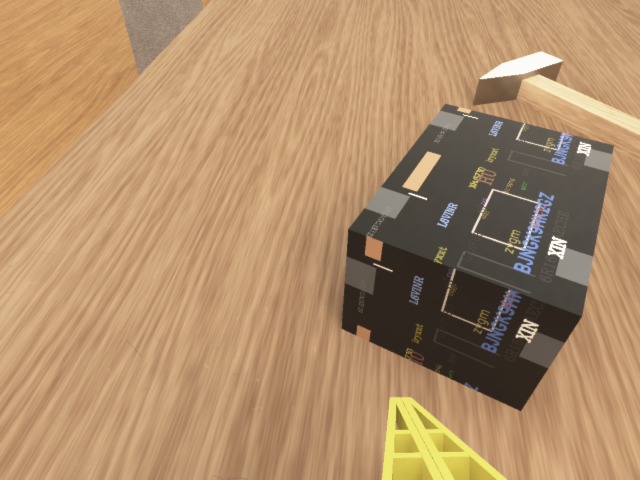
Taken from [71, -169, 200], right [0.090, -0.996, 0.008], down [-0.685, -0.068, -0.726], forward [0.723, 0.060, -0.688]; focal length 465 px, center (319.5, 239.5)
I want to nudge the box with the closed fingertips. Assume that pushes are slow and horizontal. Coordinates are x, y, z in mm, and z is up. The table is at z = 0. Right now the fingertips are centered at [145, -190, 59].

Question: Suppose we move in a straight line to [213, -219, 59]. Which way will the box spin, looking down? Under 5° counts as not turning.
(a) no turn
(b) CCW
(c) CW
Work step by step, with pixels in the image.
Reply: The push goes from [400, 406] to [464, 260].
In the image, it goes mostly up.
The center of mass is at [478, 236]. Projected to the push's height, it's at [489, 201].
The push's line passes through the center of mass.
Pushing up, through the center of mass, slides it with almost no turn.
Answer: a

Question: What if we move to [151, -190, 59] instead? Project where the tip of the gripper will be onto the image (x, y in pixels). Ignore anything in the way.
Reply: [399, 386]

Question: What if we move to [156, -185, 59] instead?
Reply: [386, 373]

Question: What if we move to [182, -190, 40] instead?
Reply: [391, 342]

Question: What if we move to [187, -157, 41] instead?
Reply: [312, 325]

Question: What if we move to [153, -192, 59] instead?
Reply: [406, 383]

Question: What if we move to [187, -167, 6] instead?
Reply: [335, 371]
